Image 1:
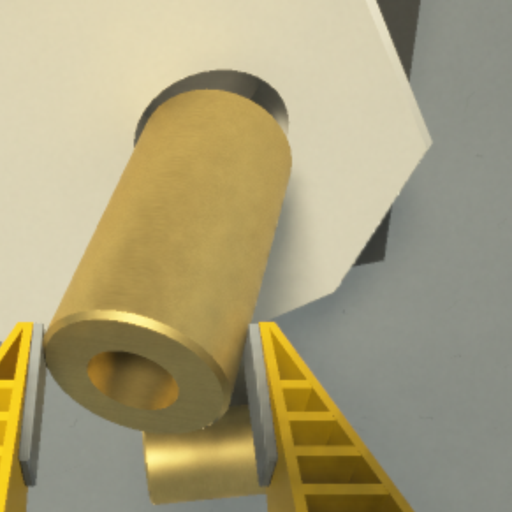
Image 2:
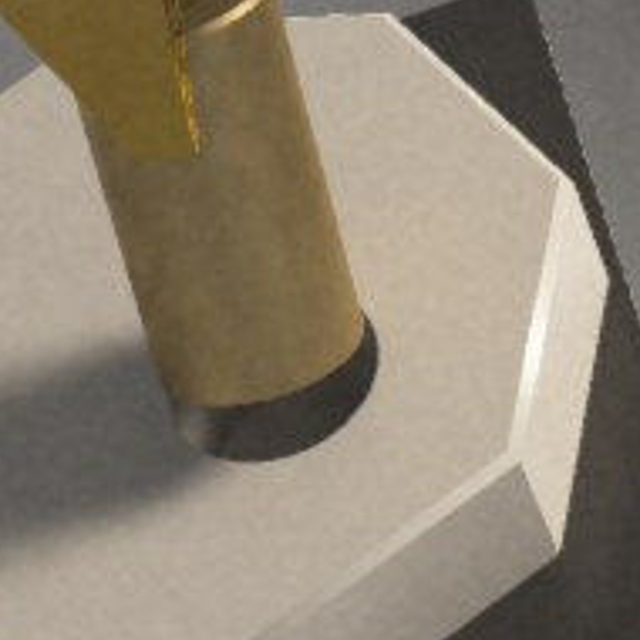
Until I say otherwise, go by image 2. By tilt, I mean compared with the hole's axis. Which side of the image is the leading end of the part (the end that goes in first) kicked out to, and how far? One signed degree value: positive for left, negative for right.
9°
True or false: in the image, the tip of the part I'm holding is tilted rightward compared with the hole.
False
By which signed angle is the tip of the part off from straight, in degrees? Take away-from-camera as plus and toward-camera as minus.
-20°
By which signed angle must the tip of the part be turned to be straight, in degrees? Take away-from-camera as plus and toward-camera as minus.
+20°
